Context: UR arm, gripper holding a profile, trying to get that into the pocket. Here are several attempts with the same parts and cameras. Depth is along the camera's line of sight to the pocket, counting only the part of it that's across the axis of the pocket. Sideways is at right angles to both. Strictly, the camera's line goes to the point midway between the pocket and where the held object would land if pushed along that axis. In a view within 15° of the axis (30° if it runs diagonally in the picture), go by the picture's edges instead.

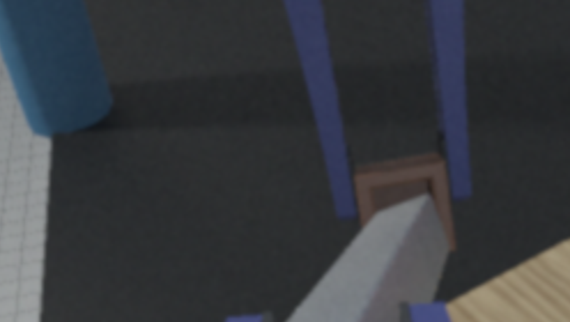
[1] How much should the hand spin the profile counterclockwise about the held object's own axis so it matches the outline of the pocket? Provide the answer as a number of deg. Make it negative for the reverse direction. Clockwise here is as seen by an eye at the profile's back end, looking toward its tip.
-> -12
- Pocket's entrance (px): (406, 214)
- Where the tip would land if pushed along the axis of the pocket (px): (406, 214)
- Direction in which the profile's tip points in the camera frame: [0.18, -0.35, 0.92]

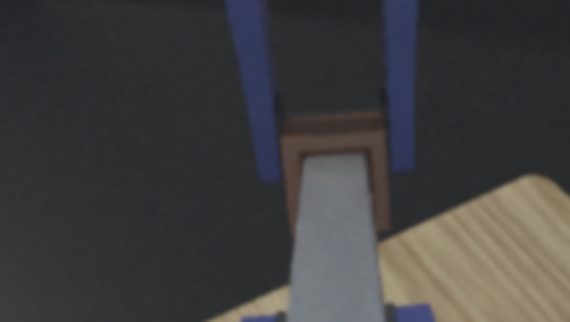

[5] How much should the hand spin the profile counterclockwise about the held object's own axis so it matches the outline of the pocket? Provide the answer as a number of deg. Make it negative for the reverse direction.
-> 0
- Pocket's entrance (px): (337, 185)
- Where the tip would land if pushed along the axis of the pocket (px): (337, 185)
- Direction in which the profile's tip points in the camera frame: [-0.01, -0.48, 0.88]

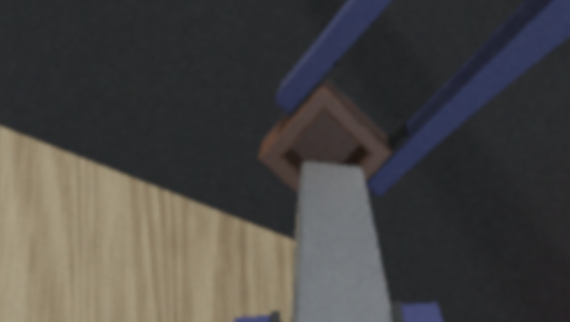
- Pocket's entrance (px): (325, 156)
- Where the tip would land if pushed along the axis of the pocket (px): (328, 175)
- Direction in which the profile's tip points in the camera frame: [-0.03, -0.45, 0.89]

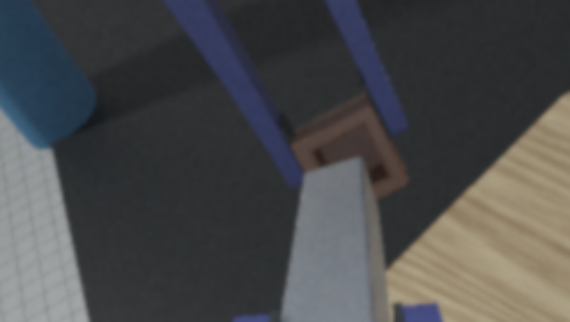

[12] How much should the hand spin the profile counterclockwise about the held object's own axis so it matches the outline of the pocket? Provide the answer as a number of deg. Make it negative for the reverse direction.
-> 10
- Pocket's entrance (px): (350, 165)
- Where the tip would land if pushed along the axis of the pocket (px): (342, 159)
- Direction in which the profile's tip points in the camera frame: [0.00, -0.46, 0.89]

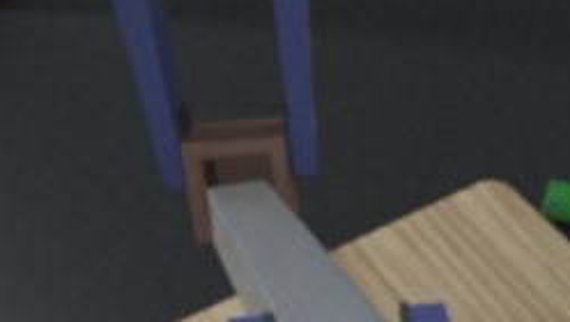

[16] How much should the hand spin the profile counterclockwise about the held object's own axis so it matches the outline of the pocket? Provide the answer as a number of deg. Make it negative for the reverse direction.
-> 1
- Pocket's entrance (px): (239, 191)
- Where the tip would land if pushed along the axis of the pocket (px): (242, 211)
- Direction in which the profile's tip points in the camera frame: [-0.26, -0.40, 0.88]

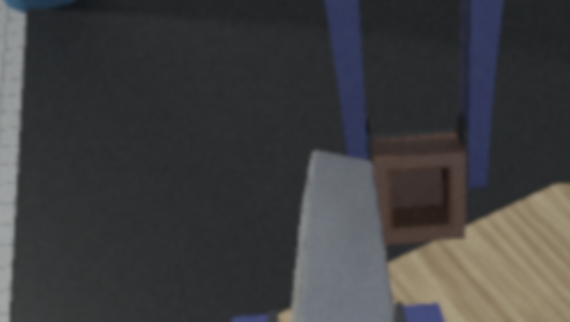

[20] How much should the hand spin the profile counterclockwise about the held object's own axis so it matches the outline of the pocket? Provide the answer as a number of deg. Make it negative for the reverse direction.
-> 16
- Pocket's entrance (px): (420, 199)
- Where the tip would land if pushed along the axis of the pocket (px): (336, 159)
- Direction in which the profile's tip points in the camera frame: [-0.01, -0.48, 0.88]

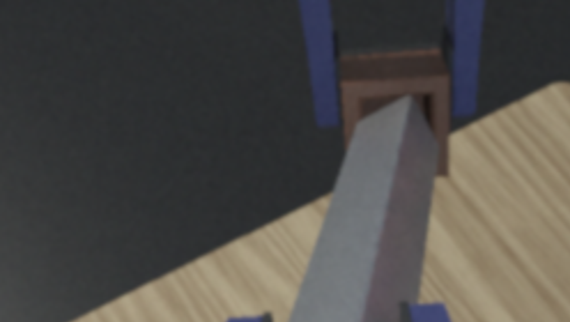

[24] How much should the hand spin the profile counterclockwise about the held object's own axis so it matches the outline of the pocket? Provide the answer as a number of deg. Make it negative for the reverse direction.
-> -27
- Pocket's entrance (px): (397, 132)
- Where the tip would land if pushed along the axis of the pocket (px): (397, 132)
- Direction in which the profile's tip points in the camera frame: [0.14, -0.59, 0.80]

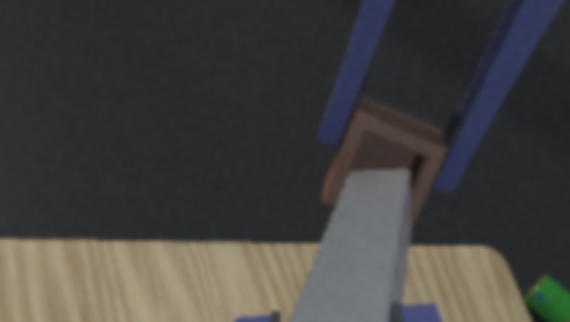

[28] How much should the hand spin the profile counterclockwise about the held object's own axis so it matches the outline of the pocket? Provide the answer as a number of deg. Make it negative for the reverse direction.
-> -25
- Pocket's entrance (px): (383, 175)
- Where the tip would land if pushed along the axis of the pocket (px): (380, 186)
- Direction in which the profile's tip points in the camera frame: [0.10, -0.44, 0.89]
